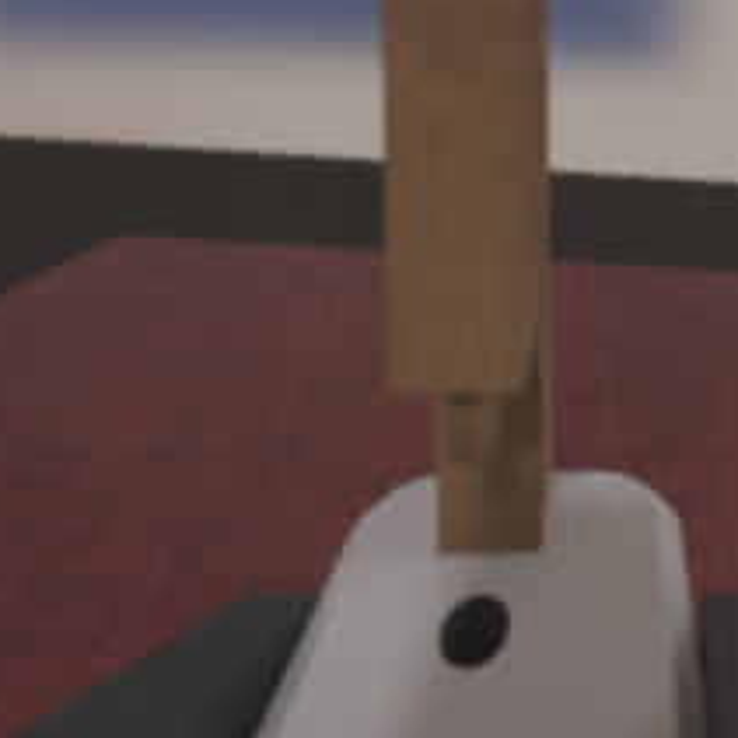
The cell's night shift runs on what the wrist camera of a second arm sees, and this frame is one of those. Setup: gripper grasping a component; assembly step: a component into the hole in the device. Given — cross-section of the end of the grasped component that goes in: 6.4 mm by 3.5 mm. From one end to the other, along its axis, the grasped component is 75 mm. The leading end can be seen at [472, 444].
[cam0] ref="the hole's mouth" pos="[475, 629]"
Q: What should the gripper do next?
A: It's lined up and straight, so slide it straight in.
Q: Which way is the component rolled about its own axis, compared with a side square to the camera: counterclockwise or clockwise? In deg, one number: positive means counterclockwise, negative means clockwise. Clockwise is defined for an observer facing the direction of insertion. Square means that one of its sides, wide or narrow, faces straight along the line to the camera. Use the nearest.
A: -8
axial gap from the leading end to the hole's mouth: 13.7 mm
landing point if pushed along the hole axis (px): [474, 629]
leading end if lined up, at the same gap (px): [472, 444]
